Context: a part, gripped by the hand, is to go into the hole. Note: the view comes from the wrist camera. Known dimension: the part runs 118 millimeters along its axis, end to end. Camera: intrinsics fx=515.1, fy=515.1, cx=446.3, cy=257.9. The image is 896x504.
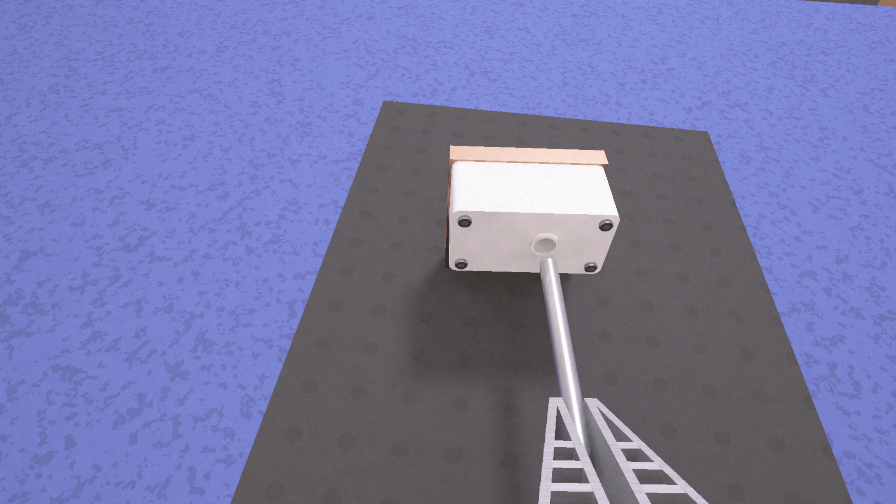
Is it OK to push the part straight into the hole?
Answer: Yes. It's lined up and straight, so guide it straight in.
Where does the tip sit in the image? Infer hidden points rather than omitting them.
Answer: (548, 264)
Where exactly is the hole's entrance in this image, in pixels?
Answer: (544, 246)
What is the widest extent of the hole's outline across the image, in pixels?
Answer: 22 px
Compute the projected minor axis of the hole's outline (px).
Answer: 15 px
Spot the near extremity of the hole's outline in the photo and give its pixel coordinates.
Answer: (543, 238)
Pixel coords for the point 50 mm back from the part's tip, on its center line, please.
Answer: (565, 367)
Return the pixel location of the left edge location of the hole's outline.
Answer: (534, 248)
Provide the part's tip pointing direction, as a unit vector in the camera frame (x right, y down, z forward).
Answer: [0.00, -0.74, 0.67]
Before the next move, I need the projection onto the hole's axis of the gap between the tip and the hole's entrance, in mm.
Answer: 10.8 mm
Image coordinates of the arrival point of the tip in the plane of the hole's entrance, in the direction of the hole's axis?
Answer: (544, 246)
